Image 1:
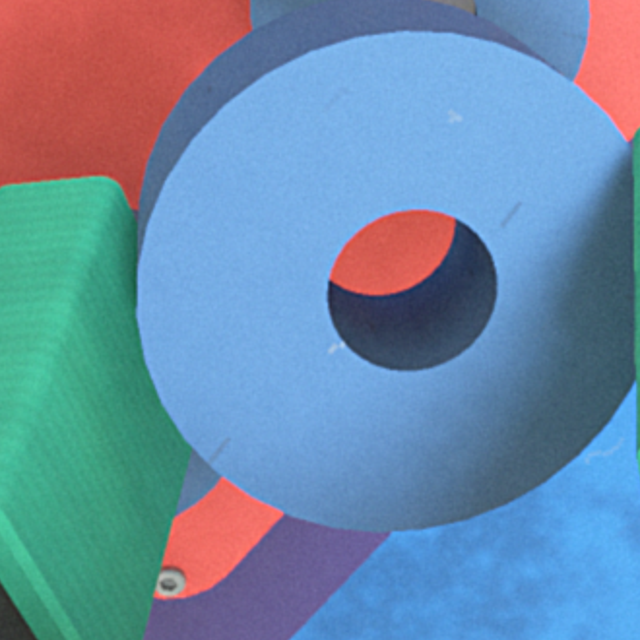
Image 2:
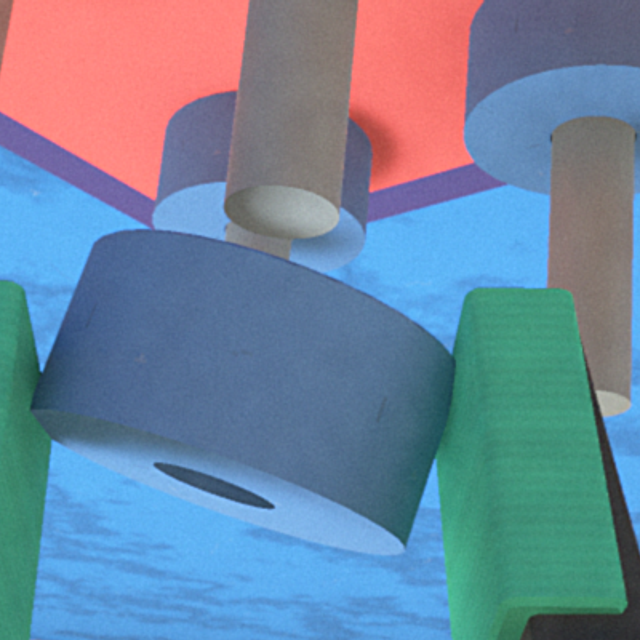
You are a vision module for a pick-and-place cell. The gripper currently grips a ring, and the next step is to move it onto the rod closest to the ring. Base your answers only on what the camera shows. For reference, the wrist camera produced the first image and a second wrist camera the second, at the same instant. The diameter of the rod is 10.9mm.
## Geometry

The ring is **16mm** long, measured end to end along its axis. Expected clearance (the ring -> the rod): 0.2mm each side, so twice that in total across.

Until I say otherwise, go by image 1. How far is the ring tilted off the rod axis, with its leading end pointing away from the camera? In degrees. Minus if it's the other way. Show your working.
Leading end at (380, 223)
10 mm back along its center line: (399, 263)
If it were straight, that would be at (368, 282)
The difference has a component of 22.3 px nearer to the camera
At about 12.82 px/mm, that's 22.3 / 12.82 = 1.7 mm
Its back end leans asin(1.7 / 10) = 10° that way, so its leading end points further from the camera
Answer: +10

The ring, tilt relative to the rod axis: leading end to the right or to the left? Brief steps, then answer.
Leading end at (380, 223)
10 mm back along its center line: (399, 263)
If it were straight, that would be at (368, 282)
The difference has a component of 26.8 px to the right
At about 14.45 px/mm, that's 26.8 / 14.45 = 1.9 mm
Its back end leans asin(1.9 / 10) = 11° that way, so its leading end points to the left
Answer: left

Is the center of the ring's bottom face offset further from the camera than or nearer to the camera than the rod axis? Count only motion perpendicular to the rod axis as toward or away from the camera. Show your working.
Image 1: leading end at (380, 223), rod at (394, 150)
Image 2: leading end at (275, 317), rod at (281, 213)
Let g be the gap along the axis, d the offset away from image 1's camera, and s the offset to the right in image 1
s ≈ 0.0 mm
In image 1 it looks 5.6 mm out along the axis: 0.38 g + 0.93 d = 5.6
In image 2 it looks 9.3 mm out along the axis: 0.9 g - 0.42 d - 0.15 s = 9.3
Solving: g = 11.0 mm, d = 1.5 mm
Answer: further
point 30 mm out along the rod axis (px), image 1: (360, 322)
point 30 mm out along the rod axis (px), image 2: (247, 524)
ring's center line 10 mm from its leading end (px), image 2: (238, 420)
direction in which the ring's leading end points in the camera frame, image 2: [0.33, -0.92, 0.21]
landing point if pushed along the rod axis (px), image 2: (287, 206)
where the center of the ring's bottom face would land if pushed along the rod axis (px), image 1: (391, 167)

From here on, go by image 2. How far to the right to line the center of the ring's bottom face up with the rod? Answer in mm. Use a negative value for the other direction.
-0.5

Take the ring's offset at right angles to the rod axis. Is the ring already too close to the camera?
Yes

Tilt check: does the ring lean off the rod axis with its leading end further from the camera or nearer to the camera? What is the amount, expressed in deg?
6 deg nearer
